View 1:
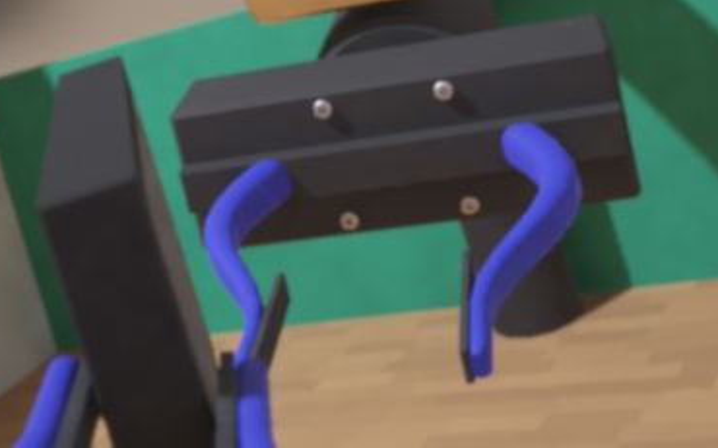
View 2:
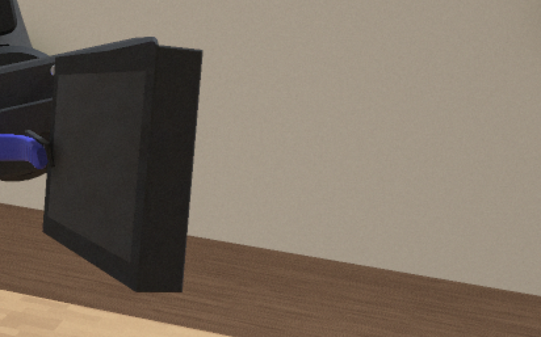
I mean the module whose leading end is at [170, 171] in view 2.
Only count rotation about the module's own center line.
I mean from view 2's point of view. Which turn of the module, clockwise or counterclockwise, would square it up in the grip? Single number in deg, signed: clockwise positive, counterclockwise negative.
-17.2
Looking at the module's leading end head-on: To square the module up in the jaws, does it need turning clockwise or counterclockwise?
Counterclockwise
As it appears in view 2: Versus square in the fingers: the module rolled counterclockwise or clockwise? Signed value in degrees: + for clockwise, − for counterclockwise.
+17.2
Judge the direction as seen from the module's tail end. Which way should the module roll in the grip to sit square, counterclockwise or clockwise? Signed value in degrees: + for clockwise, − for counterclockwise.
+17.2
